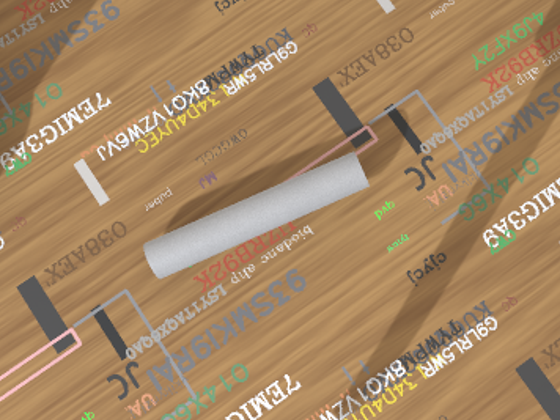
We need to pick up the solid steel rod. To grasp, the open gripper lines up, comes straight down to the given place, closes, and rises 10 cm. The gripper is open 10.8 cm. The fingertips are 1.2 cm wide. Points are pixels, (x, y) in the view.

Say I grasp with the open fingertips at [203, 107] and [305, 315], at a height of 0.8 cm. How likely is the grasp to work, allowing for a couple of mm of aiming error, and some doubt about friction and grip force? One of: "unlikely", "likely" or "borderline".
likely
